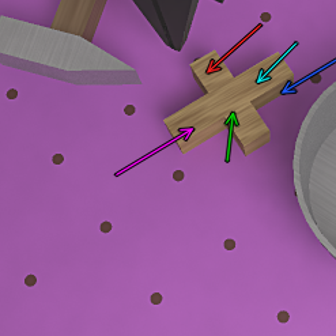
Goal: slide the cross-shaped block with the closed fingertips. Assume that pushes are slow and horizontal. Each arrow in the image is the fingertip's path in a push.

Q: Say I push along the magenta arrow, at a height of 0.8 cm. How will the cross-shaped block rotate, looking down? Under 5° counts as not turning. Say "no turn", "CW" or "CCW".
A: no turn
